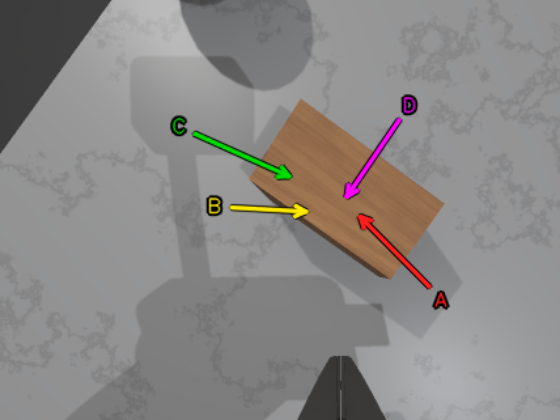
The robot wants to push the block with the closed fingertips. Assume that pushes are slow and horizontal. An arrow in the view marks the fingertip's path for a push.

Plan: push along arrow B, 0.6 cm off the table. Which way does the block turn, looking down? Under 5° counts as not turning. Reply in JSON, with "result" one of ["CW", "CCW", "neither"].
{"result": "CW"}
